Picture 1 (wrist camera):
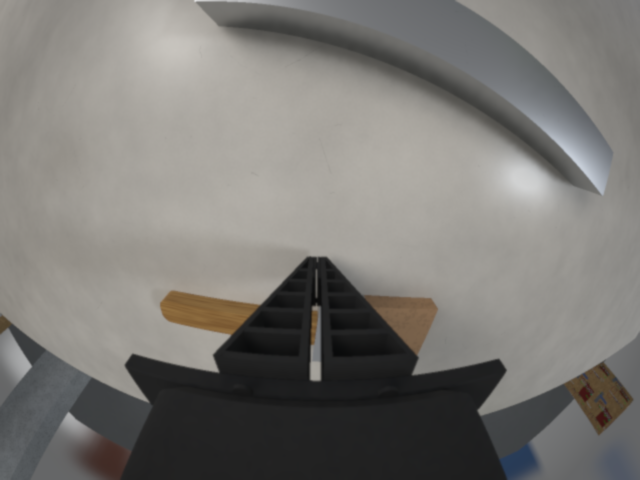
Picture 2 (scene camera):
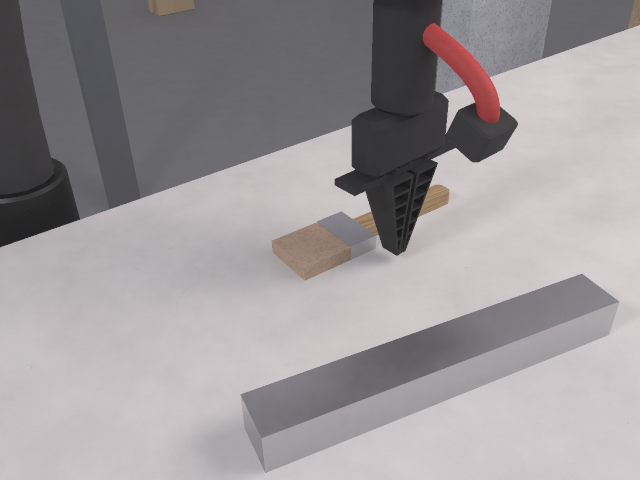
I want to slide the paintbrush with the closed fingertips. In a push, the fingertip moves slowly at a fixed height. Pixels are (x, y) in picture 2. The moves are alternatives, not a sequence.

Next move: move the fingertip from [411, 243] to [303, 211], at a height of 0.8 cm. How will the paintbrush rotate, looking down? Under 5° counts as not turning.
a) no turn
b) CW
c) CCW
c

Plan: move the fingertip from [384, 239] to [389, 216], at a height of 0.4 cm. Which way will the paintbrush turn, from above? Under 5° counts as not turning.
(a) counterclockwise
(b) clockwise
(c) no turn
a

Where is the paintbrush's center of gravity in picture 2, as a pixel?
[356, 230]

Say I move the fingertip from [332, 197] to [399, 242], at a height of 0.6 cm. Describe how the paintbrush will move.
It slides, and turns clockwise by about 40° (seen from above).

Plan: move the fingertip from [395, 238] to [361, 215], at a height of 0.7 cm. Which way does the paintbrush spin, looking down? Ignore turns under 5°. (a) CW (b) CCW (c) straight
b

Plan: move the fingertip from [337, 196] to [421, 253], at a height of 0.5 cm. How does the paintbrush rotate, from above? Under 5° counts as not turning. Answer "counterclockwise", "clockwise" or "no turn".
clockwise
